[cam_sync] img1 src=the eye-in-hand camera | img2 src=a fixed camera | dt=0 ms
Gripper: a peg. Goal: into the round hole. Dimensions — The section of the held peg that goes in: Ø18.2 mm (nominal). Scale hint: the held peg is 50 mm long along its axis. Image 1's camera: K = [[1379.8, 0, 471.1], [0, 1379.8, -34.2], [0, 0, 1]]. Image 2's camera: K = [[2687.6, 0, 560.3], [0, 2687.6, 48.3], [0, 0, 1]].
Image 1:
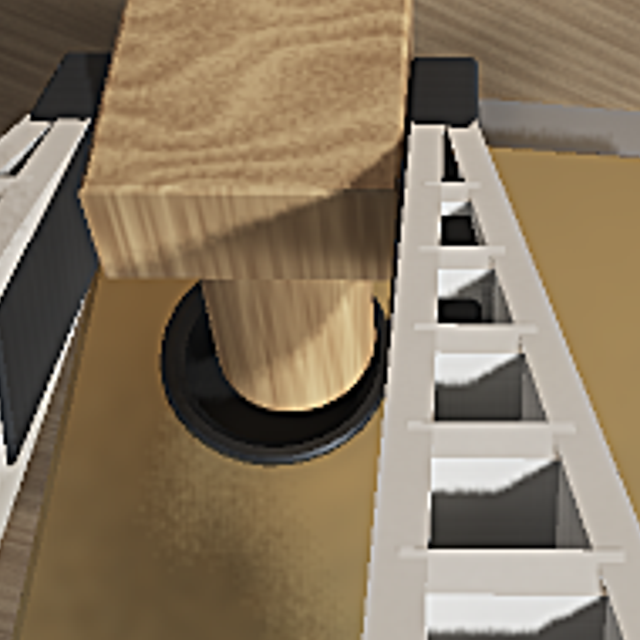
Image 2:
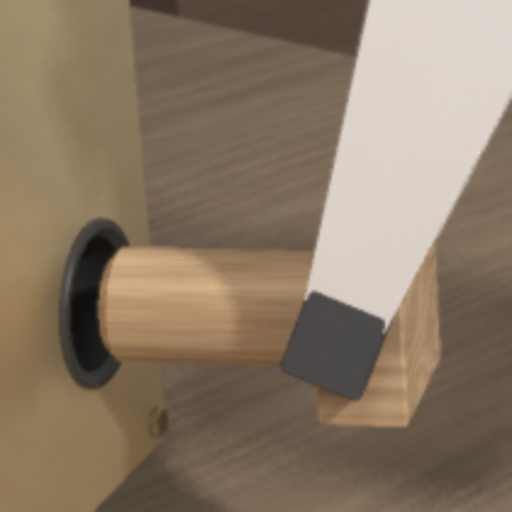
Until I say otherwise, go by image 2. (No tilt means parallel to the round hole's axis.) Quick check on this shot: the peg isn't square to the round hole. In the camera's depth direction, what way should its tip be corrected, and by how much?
Away from the camera, 6°
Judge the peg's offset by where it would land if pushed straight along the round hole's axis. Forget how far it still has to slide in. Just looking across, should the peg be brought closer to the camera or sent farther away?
farther away
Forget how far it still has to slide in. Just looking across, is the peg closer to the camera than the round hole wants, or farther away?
closer
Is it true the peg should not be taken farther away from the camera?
No
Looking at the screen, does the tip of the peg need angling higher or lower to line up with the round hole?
Higher
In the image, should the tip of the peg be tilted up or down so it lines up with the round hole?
up
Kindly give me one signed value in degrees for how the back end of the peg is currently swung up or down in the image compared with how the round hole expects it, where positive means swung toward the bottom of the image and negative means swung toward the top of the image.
-2°
